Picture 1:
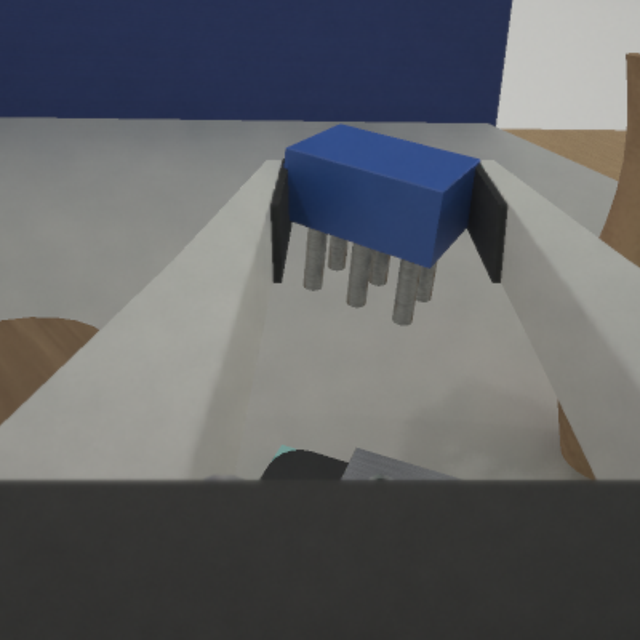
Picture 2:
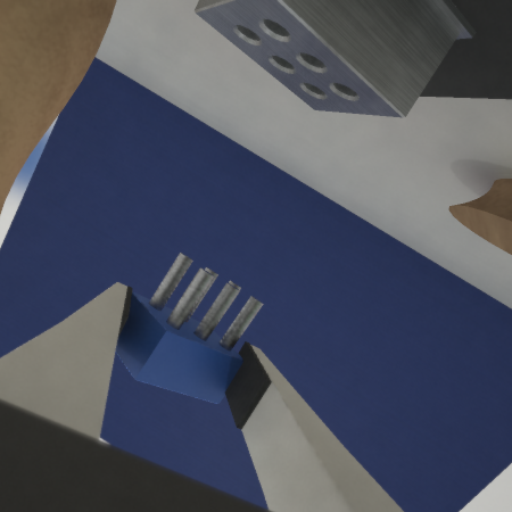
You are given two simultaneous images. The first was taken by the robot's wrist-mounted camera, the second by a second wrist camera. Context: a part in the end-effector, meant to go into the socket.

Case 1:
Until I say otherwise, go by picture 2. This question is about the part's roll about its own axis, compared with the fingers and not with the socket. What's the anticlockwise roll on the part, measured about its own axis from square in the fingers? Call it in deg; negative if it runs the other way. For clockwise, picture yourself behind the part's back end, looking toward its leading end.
-28.8
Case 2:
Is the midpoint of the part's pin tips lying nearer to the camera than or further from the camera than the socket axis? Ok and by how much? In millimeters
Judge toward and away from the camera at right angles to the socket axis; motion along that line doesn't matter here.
19 mm further
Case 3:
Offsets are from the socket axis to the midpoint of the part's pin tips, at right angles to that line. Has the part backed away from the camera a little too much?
Yes
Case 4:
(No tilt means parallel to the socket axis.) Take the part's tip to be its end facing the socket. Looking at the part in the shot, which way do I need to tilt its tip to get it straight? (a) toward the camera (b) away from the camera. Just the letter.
a
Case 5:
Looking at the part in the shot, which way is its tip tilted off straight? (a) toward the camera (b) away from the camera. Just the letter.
b
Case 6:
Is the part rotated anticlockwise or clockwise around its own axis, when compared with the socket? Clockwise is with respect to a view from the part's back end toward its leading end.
clockwise
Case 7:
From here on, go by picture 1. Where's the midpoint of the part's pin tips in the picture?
(367,291)
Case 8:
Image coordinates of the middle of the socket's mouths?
(420,518)
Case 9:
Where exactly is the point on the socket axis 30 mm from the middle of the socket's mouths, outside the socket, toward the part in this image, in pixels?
(430,421)
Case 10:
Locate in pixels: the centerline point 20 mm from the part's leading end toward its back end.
(376,217)
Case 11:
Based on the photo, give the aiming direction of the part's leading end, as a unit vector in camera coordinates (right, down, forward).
[-0.10, 0.92, 0.37]
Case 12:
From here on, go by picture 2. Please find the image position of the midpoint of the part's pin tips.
(222,278)
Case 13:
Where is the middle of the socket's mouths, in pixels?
(295,63)
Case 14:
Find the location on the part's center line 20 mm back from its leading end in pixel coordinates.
(188,331)
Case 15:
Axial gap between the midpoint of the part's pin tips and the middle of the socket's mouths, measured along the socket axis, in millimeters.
55 mm
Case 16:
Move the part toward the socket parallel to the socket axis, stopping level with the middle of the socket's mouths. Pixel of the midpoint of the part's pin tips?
(323,106)
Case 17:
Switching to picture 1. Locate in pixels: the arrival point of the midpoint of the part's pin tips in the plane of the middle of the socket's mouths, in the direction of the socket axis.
(357,466)
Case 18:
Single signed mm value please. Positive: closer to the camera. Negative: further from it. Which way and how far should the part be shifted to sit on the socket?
14
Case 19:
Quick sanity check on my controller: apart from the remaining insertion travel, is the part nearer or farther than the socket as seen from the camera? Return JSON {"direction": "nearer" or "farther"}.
{"direction": "farther"}
